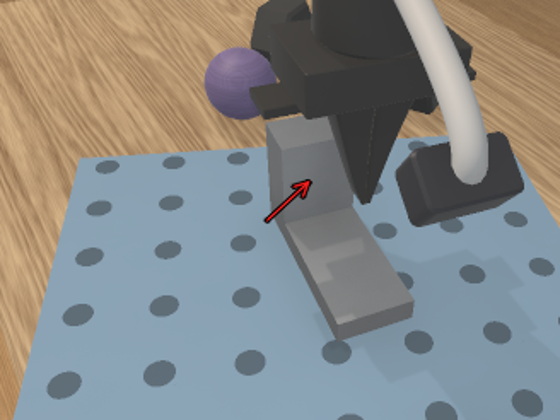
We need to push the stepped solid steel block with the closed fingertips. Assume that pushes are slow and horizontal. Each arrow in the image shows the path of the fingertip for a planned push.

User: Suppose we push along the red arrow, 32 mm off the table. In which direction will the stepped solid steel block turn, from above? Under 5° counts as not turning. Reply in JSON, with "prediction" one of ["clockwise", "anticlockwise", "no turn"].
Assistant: {"prediction": "clockwise"}
